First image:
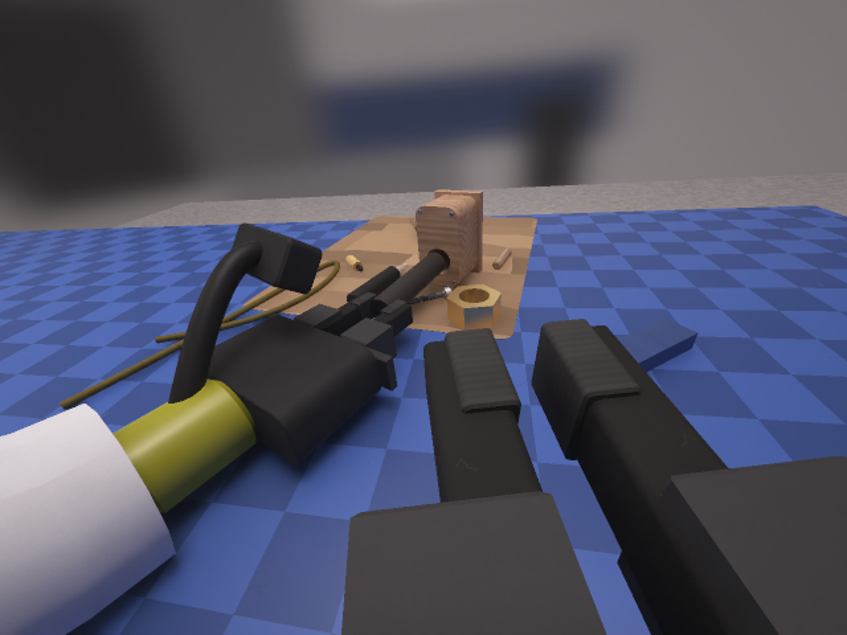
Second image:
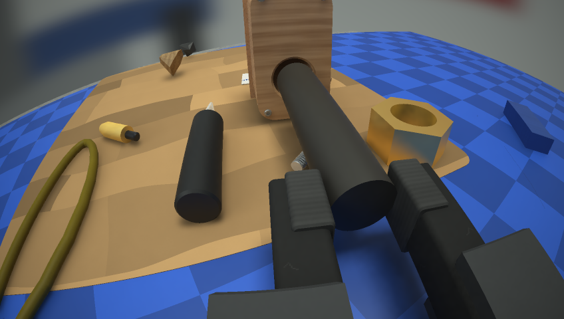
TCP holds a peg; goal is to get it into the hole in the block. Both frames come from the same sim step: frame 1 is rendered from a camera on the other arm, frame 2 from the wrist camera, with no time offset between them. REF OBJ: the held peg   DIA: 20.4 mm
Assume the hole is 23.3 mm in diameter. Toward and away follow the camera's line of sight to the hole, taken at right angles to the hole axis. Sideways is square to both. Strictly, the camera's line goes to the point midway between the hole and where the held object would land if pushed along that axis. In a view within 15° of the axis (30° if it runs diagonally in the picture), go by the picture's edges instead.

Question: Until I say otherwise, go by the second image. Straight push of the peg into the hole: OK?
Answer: No. Tilt the peg's rear end 2 degrees closer to the camera, pivoting on its leading end. Then guide it straight in.
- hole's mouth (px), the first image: [438, 261]
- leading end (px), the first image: [435, 262]
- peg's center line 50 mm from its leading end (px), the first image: [408, 286]
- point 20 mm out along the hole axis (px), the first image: [428, 269]
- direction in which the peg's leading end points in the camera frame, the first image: [0.49, -0.52, 0.70]
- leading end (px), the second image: [295, 80]
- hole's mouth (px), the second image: [294, 78]
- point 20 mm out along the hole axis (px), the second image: [302, 91]
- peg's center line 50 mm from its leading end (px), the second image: [323, 129]
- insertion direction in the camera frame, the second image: [-0.18, -0.58, 0.79]
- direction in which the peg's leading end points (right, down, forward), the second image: [-0.18, -0.62, 0.77]
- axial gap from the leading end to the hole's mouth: 5.0 mm
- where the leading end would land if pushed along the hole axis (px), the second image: [293, 77]
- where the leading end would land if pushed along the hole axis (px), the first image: [438, 260]

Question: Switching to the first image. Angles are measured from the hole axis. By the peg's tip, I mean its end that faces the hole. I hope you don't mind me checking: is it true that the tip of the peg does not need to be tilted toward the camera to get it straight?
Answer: Yes
